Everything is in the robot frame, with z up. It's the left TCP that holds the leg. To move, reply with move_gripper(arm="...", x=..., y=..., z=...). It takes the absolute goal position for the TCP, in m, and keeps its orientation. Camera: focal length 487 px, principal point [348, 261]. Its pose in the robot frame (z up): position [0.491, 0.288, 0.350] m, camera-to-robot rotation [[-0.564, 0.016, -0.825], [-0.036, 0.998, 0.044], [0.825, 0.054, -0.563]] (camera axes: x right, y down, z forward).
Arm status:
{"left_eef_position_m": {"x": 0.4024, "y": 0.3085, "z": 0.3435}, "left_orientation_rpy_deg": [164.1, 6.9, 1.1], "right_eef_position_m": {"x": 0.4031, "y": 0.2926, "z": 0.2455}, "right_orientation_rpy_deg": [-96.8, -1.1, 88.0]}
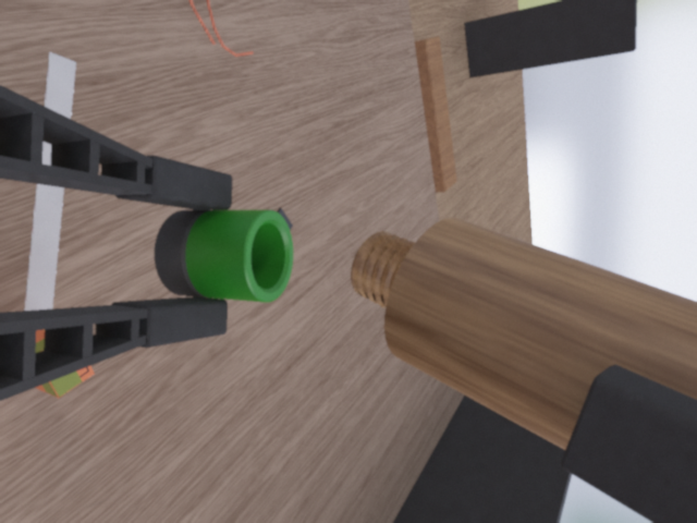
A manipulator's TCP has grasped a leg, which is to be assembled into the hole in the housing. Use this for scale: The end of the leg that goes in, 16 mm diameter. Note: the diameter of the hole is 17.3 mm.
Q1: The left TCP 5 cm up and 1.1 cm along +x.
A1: move_gripper(arm="left", x=0.4134, y=0.3085, z=0.3935)
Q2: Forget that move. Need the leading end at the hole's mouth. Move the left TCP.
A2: move_gripper(arm="left", x=0.4032, y=0.3084, z=0.3131)
